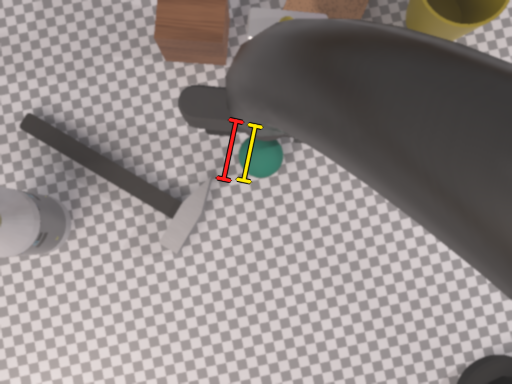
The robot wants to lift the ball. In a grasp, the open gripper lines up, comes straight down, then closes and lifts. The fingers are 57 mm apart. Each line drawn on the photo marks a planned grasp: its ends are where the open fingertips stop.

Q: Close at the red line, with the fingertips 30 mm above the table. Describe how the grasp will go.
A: The fingers miss it, and close on air.
